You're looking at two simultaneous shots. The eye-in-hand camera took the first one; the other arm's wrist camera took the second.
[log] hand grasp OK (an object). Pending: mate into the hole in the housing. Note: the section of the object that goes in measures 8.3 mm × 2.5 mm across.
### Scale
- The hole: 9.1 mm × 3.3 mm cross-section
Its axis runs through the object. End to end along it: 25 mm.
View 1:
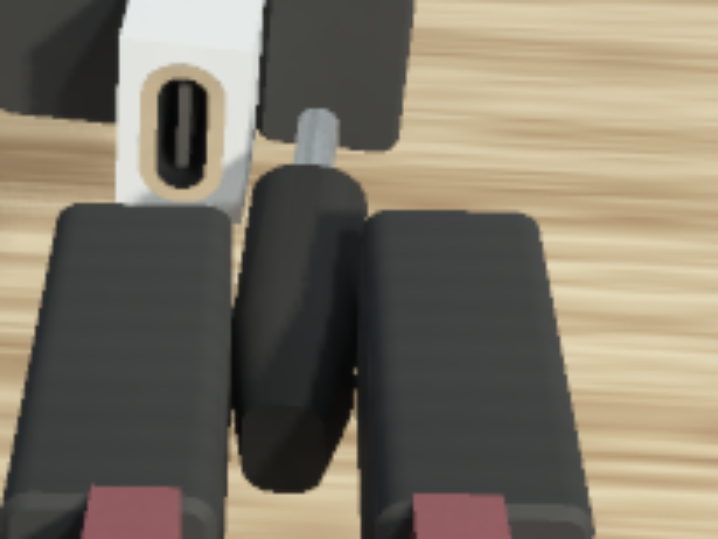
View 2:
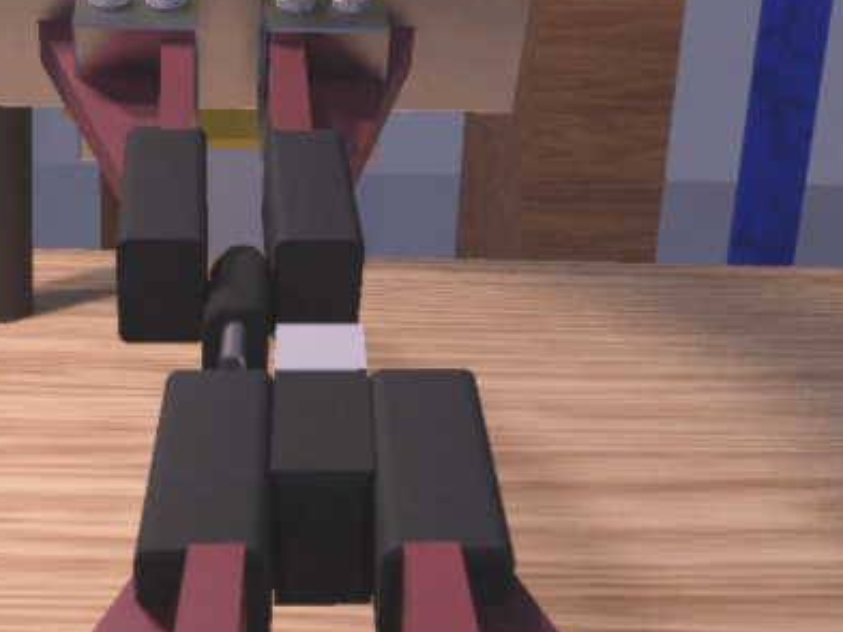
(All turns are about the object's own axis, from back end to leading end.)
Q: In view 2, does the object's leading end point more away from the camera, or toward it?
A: Toward
